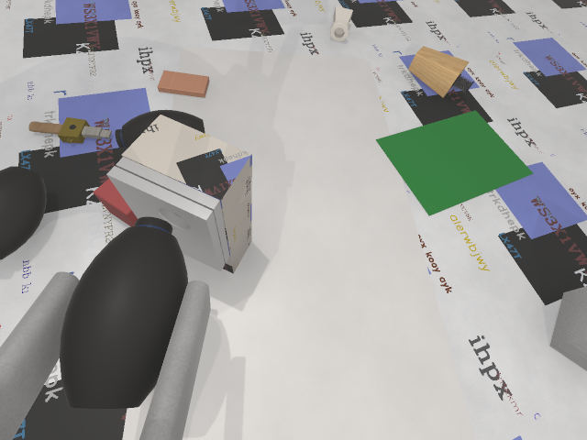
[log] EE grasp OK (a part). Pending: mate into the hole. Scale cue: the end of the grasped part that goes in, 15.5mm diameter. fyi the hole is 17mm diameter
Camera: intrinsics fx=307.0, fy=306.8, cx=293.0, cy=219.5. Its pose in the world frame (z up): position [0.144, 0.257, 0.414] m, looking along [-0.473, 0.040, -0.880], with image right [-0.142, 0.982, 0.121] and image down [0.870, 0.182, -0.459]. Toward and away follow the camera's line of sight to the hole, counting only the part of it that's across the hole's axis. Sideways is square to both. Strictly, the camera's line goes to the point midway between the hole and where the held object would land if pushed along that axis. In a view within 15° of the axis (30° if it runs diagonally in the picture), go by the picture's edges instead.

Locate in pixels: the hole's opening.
(174, 219)
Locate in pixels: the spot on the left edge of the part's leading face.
(137, 219)
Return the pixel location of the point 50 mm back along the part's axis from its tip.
(121, 345)
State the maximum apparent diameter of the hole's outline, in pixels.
36 px
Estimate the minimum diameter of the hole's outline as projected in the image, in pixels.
10 px
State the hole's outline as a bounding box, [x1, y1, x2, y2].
[158, 208, 189, 230]
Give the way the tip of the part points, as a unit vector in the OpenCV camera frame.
[0.03, -0.88, 0.47]
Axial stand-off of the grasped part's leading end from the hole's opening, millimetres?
10 mm
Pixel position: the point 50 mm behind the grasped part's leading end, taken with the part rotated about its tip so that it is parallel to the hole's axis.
(71, 332)
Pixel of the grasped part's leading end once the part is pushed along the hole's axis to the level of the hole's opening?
(167, 208)
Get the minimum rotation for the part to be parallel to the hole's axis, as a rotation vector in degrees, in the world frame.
[0, 0, -22]
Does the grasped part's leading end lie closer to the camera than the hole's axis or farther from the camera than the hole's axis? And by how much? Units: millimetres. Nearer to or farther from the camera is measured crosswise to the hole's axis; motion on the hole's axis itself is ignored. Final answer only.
Closer, 10 mm
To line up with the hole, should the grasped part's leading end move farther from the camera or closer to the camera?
Farther
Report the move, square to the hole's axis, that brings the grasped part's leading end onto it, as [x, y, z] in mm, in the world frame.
[0.1, 0.5, -11.2]
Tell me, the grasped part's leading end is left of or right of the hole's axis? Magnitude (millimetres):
Left, 5 mm
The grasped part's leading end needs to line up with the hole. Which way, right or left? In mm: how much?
Right, 5 mm
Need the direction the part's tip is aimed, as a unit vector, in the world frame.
[-0.99, -0.11, 0.00]
